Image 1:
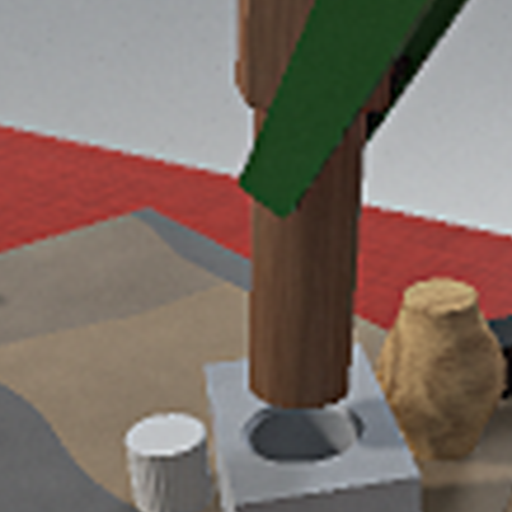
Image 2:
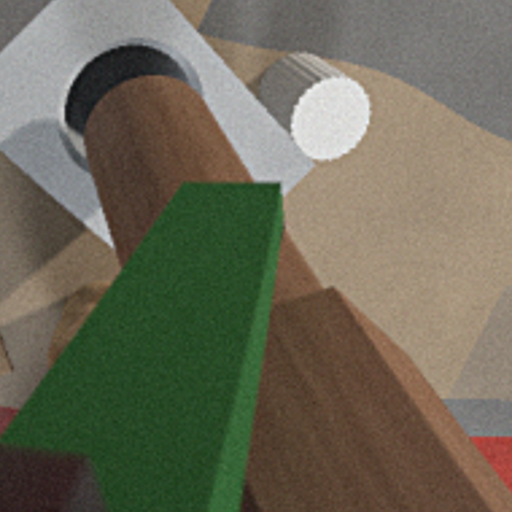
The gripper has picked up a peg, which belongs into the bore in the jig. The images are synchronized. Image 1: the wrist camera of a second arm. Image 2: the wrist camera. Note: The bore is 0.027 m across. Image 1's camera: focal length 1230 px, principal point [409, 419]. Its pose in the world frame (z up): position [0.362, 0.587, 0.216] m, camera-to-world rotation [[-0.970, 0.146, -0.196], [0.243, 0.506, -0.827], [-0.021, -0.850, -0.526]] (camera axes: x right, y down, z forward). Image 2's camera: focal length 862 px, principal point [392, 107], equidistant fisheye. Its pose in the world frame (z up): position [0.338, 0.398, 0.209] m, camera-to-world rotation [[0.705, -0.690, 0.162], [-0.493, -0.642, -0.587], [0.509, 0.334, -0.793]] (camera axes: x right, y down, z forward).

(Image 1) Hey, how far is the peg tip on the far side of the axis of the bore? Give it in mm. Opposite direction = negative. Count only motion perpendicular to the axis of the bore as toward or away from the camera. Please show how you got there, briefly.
Image 1: tip at [299, 385], bore at [302, 429]
Image 2: tip at [149, 137], bore at [132, 112]
Let g be the gap along the axis, d the offset away from image 1's camera, and s the offset to the right in image 1
s ≈ 0.1 mm
In image 1 it looks 11.0 mm out along the axis: 0.85 g + 0.53 d = 11.0
In image 2 it looks 5.6 mm out along the axis: 0.42 g + 0.91 d + 0.01 s = 5.6
Solving: g = 12.8 mm, d = 0.3 mm
=> +0.3
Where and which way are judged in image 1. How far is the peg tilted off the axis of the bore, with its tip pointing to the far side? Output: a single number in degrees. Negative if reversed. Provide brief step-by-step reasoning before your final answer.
If it were straight, the peg would be seen about 60° from end-on
It's seen about 62° from end-on
Its tail end leans 62 - 60 = 2° to the far side, so its tip points to the near side
=> -2
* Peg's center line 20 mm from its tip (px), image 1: [302, 310]
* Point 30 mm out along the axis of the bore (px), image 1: [293, 323]
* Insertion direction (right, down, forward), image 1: [0.02, 0.85, 0.53]
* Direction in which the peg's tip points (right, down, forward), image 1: [-0.08, 0.87, 0.49]
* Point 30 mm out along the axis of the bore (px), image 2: [176, 172]
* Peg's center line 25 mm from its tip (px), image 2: [180, 206]
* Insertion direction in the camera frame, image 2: [-0.51, -0.33, 0.79]
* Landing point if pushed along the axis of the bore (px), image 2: [132, 113]
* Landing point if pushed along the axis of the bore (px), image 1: [302, 429]
